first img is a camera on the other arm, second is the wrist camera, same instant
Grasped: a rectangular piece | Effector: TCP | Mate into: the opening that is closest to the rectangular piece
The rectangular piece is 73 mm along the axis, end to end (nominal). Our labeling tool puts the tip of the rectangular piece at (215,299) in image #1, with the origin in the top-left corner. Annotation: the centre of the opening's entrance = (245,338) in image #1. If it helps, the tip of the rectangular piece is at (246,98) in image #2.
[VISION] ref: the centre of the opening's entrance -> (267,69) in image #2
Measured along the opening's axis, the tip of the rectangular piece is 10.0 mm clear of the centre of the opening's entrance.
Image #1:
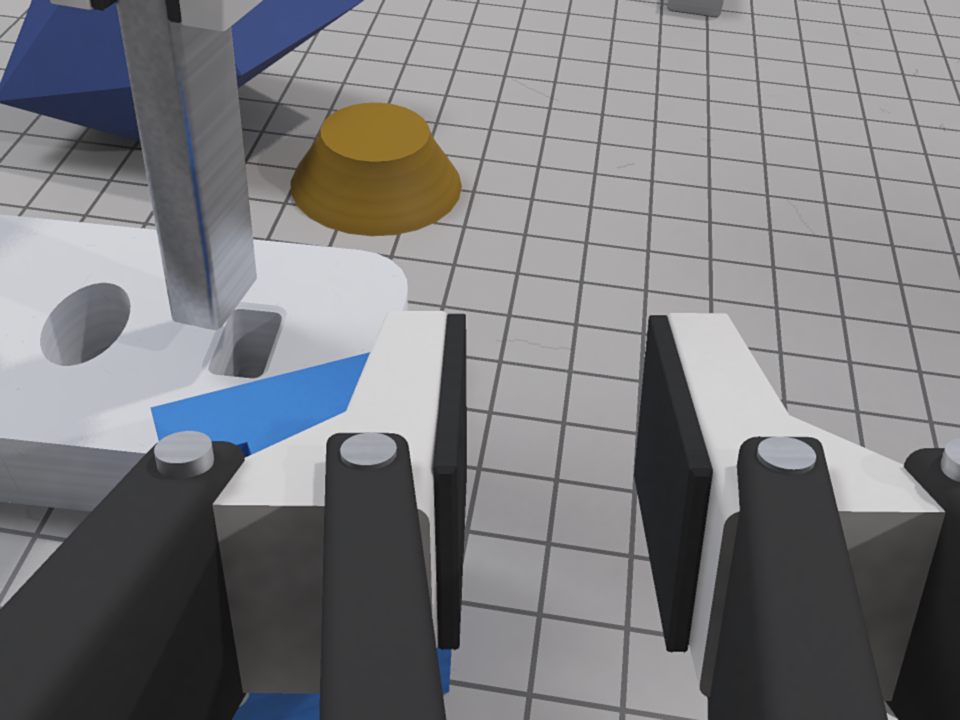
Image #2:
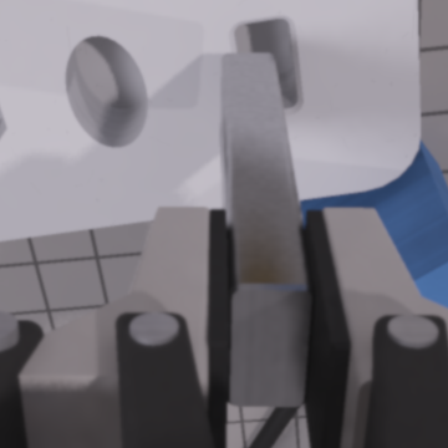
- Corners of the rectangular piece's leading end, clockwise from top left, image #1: (214,269), (256,277), (217,331), (172,321)
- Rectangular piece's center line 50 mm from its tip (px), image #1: (180,43)
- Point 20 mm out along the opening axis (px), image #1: (233,257)
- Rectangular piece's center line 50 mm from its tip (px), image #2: (259,243)
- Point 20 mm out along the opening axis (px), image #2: (274,118)
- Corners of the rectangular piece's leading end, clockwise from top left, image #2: (223,54), (272,54), (268,141), (222,140)
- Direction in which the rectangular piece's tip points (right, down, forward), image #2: [0.01, -0.53, 0.85]
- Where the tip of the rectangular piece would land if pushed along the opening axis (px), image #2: (244,75)
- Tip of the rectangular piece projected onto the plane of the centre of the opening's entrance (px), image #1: (222,338)
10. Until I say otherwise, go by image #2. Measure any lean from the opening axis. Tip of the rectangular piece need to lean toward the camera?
Yes
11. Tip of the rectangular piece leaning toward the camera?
No
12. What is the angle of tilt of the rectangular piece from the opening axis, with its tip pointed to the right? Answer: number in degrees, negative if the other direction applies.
0.0
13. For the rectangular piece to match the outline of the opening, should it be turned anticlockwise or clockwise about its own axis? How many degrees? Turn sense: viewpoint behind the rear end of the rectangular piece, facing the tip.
Anticlockwise, 9.4°
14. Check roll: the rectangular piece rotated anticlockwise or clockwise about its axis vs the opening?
Clockwise
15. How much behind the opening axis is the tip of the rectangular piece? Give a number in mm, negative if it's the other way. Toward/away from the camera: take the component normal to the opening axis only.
1
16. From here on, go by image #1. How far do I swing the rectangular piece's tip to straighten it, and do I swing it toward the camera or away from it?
3.2°, away from the camera
